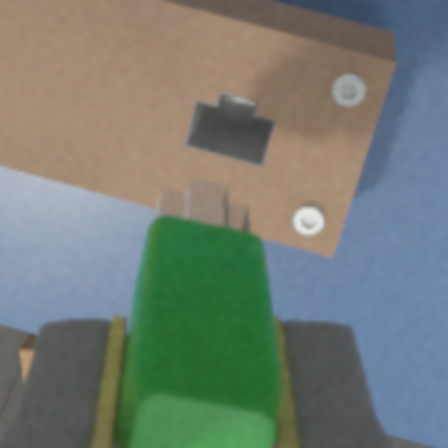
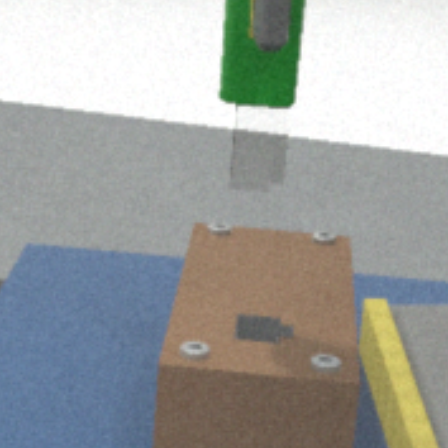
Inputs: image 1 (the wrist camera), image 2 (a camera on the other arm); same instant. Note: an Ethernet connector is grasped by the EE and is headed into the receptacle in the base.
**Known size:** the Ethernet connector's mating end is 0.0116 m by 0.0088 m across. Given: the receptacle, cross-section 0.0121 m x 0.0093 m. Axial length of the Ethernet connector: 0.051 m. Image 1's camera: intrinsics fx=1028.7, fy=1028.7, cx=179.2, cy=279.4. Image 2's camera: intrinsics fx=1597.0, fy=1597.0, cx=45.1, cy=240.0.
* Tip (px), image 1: [198, 218]
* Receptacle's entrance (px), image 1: [229, 133]
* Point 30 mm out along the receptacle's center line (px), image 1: [201, 202]
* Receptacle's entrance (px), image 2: [258, 328]
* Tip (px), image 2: [250, 176]
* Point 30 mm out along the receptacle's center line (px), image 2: [273, 162]
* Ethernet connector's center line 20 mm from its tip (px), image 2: [260, 64]
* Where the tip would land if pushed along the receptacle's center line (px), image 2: [238, 326]
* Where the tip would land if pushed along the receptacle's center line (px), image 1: [224, 154]
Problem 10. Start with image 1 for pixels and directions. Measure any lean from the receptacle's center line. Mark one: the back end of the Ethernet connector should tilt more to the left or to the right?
left
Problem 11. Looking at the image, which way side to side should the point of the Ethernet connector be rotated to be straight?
Right
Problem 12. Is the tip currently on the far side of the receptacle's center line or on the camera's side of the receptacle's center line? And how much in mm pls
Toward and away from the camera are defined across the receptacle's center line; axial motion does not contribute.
Far side, 3.4 mm
